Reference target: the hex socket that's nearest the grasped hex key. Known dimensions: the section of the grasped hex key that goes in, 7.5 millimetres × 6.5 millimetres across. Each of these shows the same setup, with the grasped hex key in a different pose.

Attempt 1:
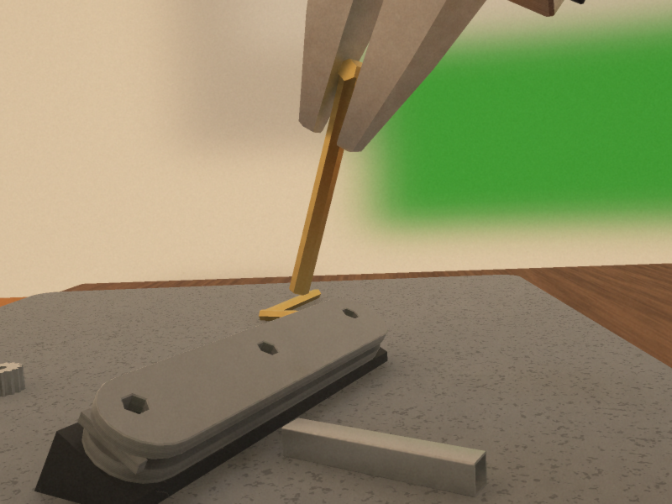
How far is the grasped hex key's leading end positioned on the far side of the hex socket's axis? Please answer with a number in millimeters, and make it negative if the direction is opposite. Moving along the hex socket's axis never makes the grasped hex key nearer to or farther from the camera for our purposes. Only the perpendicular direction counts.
5
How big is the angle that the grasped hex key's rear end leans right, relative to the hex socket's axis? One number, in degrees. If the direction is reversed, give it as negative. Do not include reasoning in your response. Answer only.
-10
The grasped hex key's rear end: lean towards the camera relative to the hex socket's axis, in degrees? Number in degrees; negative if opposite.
-5
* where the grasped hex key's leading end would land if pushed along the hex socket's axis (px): (275, 343)
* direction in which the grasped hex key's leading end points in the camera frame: [-0.24, 0.94, 0.24]

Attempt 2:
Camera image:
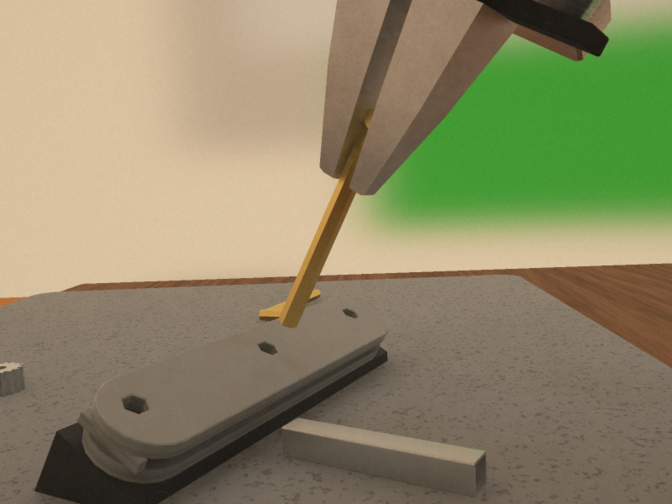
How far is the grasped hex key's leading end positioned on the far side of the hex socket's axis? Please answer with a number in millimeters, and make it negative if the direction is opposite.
2
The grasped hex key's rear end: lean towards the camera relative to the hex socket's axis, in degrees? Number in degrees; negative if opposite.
-7
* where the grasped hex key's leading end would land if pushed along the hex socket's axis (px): (276, 348)
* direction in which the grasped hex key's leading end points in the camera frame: [-0.40, 0.89, 0.22]

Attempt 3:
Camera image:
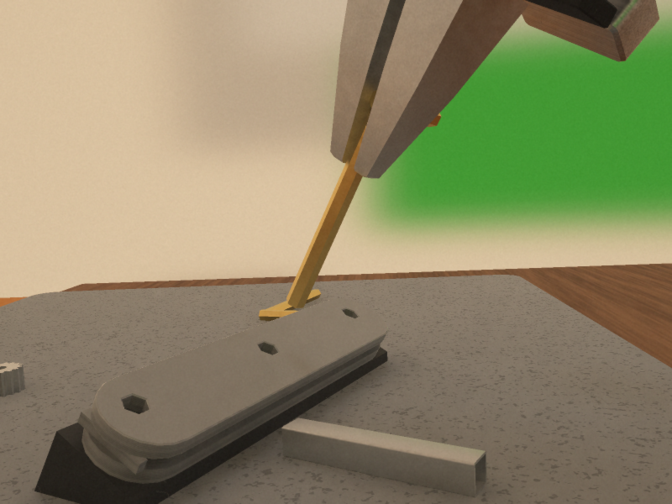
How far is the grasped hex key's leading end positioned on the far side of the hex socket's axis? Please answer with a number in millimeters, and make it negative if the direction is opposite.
8
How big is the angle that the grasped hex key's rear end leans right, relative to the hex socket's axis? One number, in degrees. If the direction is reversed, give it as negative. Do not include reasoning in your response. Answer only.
0
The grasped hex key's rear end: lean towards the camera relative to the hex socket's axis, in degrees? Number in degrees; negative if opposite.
0
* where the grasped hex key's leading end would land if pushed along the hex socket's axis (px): (277, 341)
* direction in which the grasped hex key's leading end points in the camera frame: [-0.39, 0.86, 0.32]

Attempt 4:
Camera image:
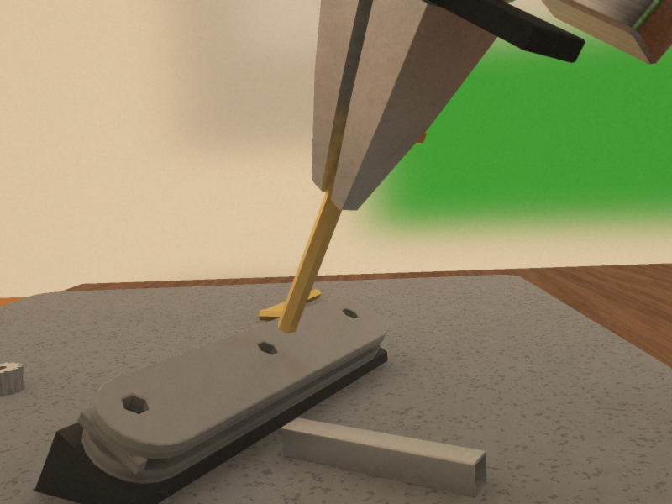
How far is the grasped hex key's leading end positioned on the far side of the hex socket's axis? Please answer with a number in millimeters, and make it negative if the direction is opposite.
3
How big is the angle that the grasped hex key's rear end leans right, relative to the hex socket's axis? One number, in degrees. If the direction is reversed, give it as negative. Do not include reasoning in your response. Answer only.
-3
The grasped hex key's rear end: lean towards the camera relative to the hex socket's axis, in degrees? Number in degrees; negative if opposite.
8
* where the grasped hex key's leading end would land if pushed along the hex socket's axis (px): (277, 347)
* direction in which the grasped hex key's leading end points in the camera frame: [-0.33, 0.83, 0.45]

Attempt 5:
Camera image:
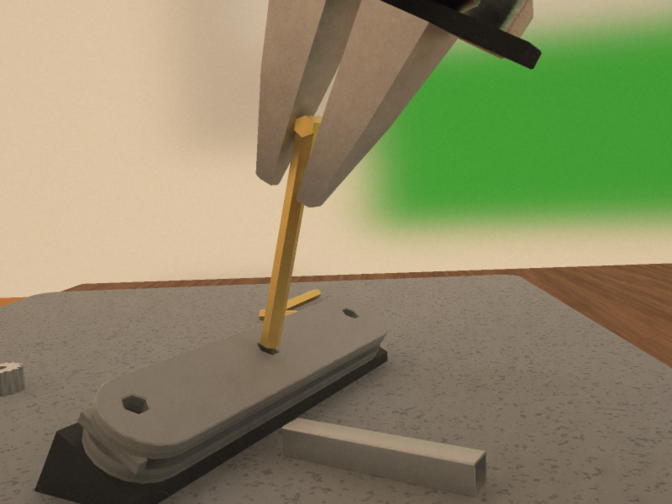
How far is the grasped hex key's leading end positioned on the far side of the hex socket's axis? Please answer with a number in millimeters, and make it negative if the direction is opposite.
-2
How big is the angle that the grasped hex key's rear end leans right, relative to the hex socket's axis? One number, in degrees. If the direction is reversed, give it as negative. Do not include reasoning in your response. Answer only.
-13
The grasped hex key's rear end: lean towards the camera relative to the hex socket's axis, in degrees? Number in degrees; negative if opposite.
-6
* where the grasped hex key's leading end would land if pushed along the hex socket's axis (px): (267, 349)
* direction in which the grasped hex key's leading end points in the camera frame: [-0.18, 0.96, 0.23]
